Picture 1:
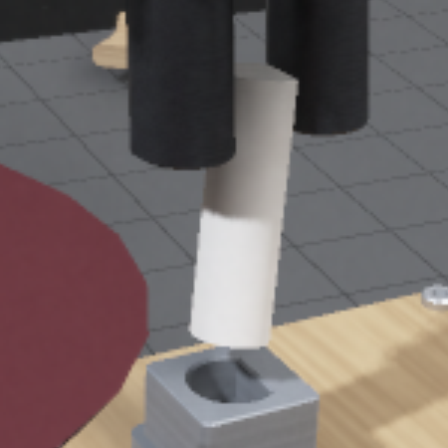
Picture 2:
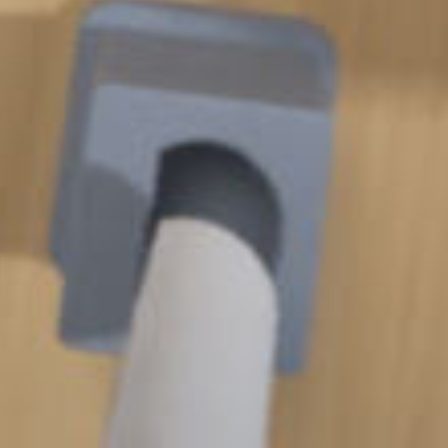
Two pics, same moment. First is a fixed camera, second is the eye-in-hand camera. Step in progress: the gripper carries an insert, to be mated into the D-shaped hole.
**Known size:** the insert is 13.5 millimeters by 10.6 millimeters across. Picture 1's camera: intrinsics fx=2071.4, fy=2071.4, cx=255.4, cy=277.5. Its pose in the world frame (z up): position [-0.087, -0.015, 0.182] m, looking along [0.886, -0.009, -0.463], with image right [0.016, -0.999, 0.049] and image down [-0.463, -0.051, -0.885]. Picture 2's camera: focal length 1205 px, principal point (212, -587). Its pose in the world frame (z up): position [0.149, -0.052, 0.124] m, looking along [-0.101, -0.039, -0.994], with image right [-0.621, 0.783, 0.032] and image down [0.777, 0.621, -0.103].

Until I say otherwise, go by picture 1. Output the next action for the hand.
Swing the insert's tail end 2.9° left and 11.2° closer to the camera, pivoting on its tip. Twist it 8.3° counterclockwise, as seen from its tail end. Shift the insert 1.6 mm closer to the camera. Then push it straight in.
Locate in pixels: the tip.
(232, 333)
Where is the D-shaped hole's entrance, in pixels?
(232, 379)
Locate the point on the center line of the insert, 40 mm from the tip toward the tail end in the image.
(259, 81)
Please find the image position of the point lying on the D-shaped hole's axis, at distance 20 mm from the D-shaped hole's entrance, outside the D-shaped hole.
(238, 266)
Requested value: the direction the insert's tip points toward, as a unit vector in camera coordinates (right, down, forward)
[-0.10, 0.95, 0.28]
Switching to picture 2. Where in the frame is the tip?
(188, 305)
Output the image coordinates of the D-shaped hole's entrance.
(197, 231)
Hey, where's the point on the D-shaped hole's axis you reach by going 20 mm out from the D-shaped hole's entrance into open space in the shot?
(203, 404)
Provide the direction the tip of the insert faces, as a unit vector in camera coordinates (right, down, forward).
[0.13, -0.02, 0.99]
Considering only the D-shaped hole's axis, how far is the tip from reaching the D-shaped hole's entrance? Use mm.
7.3 mm
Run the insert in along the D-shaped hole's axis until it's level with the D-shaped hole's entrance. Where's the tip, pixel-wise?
(187, 249)
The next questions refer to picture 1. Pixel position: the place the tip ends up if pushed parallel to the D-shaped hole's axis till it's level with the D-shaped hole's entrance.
(230, 374)
